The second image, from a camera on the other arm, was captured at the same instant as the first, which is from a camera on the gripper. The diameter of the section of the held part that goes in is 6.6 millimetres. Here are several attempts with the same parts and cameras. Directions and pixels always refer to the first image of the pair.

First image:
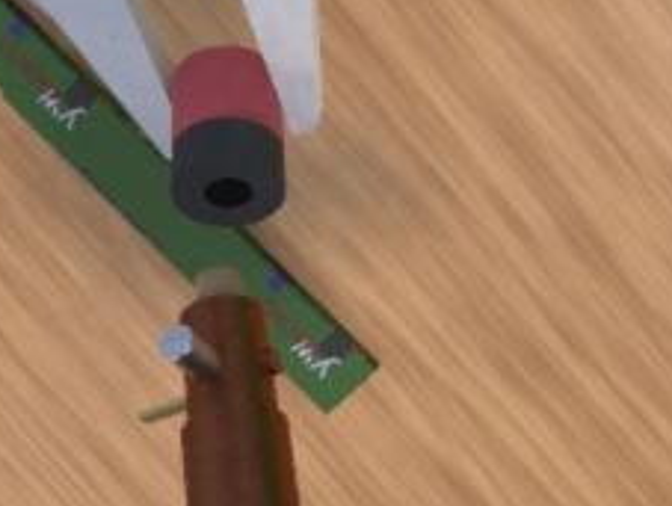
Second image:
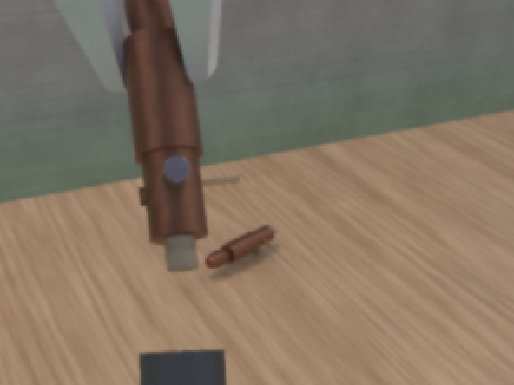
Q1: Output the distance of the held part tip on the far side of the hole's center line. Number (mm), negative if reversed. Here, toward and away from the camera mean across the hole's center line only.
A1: -1

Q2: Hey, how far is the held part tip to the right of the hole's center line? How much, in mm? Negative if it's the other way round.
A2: -2

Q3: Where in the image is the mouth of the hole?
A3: (228, 193)

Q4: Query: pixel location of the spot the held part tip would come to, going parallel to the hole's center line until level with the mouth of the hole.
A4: (217, 187)

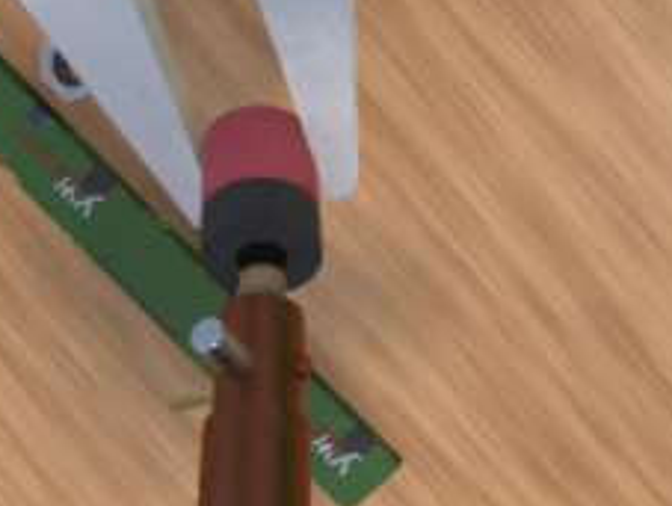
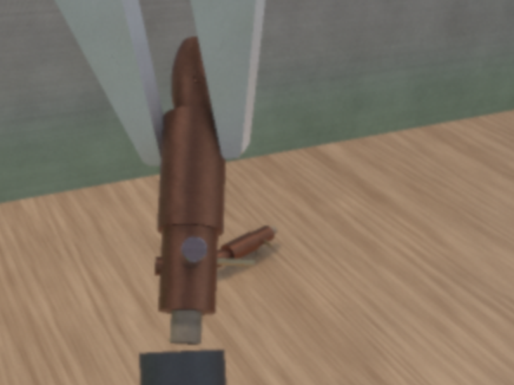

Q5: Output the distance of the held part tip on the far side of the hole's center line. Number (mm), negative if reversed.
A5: 2

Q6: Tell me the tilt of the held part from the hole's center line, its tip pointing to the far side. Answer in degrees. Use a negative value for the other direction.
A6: -5

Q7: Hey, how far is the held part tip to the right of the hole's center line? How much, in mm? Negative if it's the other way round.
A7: 0

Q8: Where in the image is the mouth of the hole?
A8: (261, 258)

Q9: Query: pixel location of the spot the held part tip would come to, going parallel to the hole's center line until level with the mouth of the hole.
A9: (262, 268)

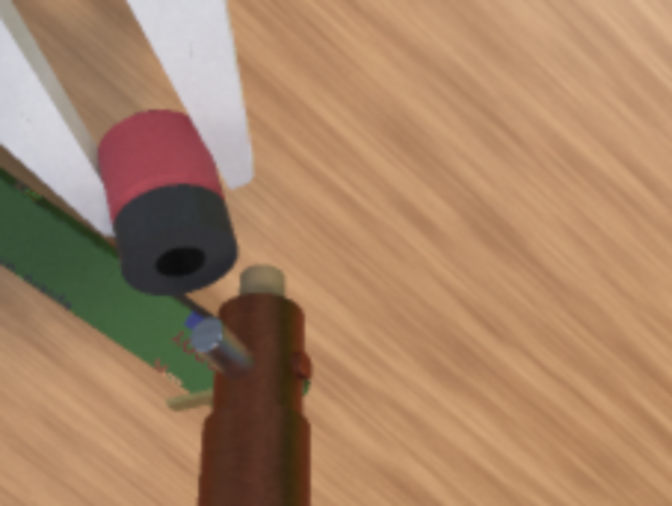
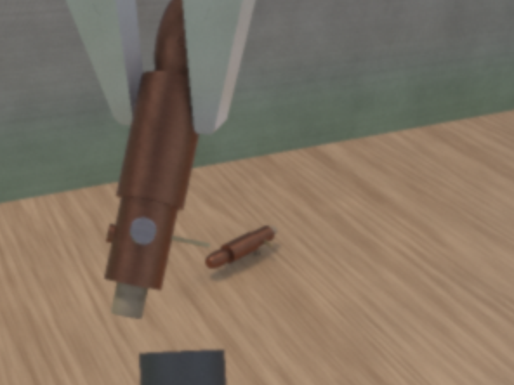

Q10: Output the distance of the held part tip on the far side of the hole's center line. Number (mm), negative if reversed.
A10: -2

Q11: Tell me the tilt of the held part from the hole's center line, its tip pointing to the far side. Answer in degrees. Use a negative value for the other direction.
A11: 1

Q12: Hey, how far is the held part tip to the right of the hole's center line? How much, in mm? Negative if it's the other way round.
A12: 11

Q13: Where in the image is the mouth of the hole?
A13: (180, 261)

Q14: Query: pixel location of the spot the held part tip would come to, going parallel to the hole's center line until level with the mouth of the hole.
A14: (250, 234)
